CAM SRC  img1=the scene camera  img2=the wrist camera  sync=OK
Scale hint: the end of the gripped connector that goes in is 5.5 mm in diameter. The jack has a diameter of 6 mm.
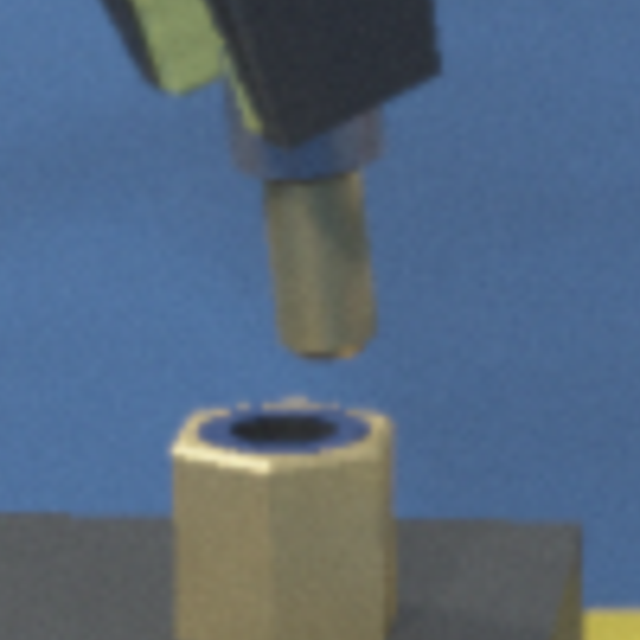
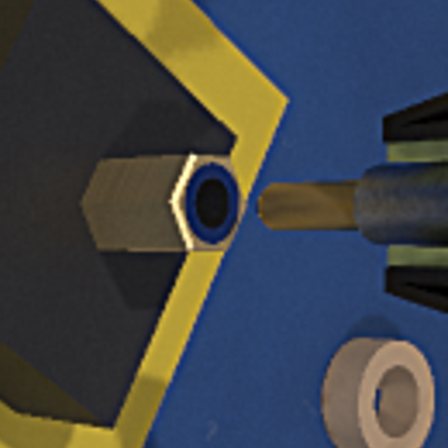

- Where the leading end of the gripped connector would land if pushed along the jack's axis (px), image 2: (227, 207)
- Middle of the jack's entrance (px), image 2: (212, 203)

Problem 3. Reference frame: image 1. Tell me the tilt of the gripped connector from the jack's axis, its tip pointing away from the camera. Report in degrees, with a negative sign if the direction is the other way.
2
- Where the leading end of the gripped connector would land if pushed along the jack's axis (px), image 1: (331, 426)
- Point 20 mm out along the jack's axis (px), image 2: (431, 198)
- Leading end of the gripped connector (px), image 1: (330, 349)
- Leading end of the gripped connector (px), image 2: (269, 207)
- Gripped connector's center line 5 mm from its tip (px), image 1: (320, 261)
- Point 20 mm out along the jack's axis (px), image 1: (275, 70)

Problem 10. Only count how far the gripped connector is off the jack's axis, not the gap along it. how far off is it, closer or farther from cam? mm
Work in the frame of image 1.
farther, 0.7 mm
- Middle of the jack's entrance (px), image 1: (283, 430)
